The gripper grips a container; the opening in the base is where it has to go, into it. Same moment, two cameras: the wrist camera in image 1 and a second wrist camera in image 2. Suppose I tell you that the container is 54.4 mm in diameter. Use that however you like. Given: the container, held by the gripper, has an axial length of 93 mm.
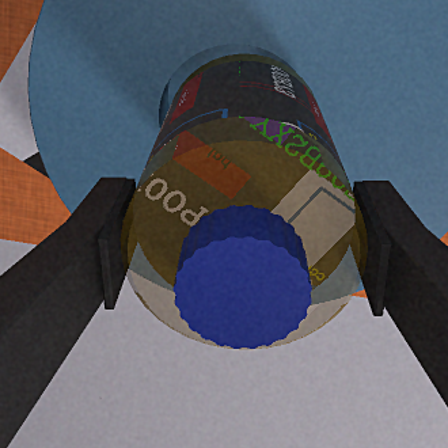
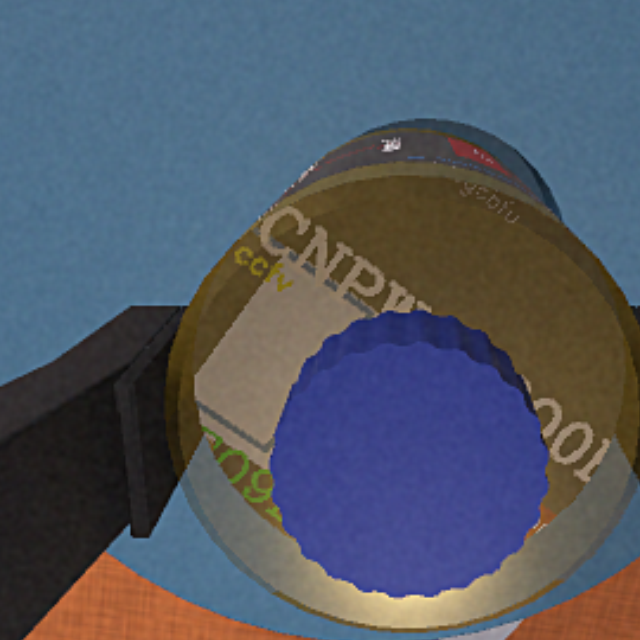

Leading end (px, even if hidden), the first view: [243, 127]
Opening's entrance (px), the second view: [425, 265]
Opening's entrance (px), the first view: [235, 120]
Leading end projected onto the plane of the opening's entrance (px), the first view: [244, 120]
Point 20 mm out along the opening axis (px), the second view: [427, 288]
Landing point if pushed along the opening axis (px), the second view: [409, 265]
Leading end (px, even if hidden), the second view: [409, 272]
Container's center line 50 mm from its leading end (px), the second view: [409, 347]
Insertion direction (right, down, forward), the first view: [0.04, -0.38, 0.92]
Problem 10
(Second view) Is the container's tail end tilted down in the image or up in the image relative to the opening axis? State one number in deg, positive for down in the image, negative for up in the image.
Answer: 0
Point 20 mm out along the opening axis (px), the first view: [233, 140]
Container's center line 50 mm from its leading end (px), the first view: [243, 192]
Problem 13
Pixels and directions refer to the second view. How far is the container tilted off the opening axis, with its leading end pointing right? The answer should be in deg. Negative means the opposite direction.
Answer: 0
